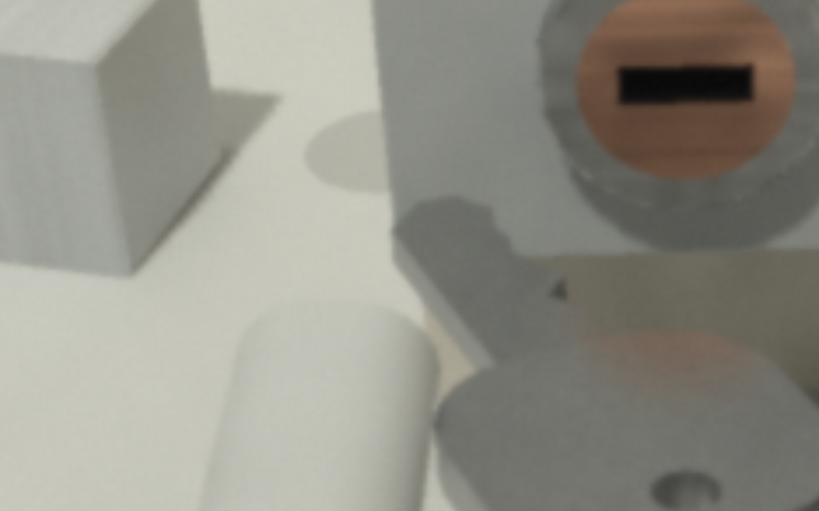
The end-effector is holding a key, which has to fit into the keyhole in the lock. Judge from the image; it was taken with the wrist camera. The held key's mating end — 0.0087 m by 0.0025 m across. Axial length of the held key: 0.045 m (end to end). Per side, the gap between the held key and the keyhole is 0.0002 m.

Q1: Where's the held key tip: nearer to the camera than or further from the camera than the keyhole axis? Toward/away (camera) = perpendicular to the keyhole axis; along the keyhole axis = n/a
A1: further
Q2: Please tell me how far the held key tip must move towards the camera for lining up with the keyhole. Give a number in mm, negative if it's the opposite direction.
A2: 10.5
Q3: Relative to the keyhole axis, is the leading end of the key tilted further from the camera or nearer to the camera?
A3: further
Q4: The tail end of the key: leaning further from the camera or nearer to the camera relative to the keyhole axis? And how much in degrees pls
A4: 5° nearer
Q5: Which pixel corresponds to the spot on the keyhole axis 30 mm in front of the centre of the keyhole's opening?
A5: [698, 337]
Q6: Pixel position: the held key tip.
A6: [436, 214]
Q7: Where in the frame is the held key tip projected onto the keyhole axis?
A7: [685, 90]
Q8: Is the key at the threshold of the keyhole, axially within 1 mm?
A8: yes
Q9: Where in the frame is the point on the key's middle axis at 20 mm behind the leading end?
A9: [547, 349]
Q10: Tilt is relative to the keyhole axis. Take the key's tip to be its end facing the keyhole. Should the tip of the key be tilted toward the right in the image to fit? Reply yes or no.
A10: yes
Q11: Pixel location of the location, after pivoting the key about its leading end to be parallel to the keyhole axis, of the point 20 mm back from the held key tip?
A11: [417, 382]
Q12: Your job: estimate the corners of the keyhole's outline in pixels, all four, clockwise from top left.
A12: [616, 67], [754, 63], [754, 102], [617, 105]
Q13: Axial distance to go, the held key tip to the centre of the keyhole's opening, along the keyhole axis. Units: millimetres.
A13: 0.8 mm
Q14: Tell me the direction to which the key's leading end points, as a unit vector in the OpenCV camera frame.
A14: [-0.41, -0.48, 0.78]
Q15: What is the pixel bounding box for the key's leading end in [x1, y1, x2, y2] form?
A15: [417, 195, 455, 234]
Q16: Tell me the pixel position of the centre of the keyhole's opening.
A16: [685, 84]
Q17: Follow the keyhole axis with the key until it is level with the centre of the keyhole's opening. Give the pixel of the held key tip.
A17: [437, 209]
